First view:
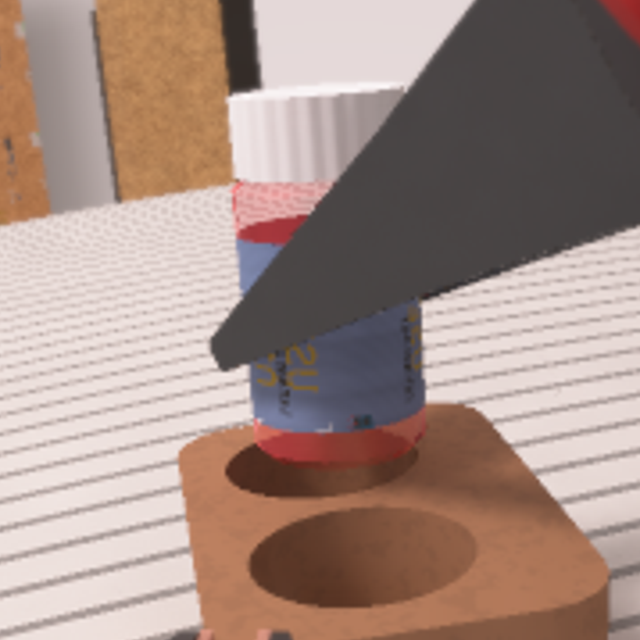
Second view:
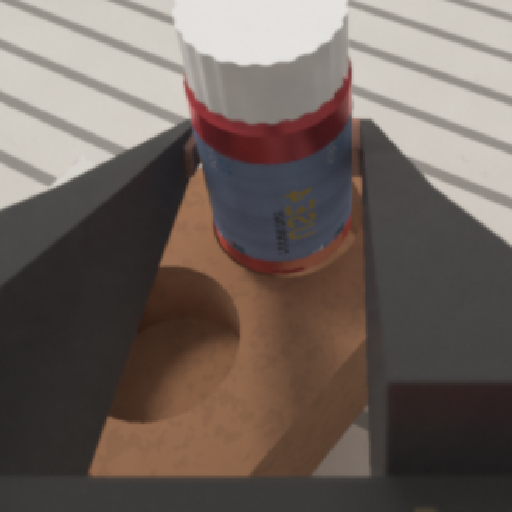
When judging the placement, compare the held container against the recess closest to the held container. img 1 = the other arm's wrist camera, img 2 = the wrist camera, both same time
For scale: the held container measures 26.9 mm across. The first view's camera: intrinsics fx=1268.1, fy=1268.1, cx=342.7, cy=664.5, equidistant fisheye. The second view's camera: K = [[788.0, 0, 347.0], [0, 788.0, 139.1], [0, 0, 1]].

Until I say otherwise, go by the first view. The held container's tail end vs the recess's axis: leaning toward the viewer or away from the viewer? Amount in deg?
Away, 1°
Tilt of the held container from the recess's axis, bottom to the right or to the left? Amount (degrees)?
Left, 1°
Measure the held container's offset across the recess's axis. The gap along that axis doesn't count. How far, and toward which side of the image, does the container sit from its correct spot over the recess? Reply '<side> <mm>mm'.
right 3.5mm
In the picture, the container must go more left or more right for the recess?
More left
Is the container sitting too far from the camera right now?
No
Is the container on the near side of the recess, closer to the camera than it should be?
Yes
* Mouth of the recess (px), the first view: [321, 460]
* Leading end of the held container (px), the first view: [341, 443]
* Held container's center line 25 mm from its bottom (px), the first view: [330, 289]
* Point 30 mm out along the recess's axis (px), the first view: [303, 279]
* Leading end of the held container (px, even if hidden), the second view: [284, 220]
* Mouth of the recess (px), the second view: [287, 211]
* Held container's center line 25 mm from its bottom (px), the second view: [275, 139]
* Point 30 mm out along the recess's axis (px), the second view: [273, 114]
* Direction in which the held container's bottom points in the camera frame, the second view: [0.00, 0.65, 0.76]
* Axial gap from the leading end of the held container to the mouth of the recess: 3.8 mm
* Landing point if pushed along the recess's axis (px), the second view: [285, 231]
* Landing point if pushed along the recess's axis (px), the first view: [343, 465]
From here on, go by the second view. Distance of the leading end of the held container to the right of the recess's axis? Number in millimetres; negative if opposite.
-0.9
